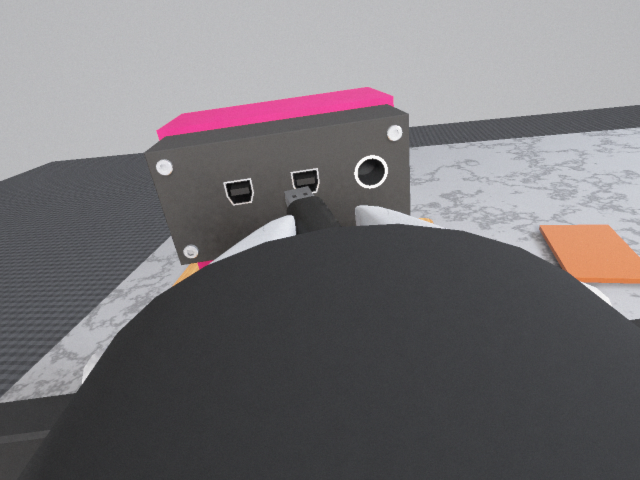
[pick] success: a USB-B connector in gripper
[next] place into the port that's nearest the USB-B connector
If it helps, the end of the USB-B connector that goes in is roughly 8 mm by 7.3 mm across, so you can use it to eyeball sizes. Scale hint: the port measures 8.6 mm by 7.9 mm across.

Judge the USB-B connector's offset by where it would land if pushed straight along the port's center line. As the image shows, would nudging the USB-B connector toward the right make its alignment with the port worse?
No
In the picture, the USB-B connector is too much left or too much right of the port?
Too much left
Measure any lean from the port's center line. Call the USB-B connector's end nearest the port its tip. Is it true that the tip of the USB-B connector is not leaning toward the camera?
No
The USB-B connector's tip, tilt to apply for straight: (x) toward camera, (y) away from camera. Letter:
y
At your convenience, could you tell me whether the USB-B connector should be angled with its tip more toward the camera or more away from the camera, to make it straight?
Away
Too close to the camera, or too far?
Too far.
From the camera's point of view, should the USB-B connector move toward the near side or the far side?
Toward the near side.
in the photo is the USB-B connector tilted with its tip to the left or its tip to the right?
left
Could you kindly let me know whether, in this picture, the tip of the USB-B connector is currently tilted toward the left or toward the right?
The tip is tilted toward the left.
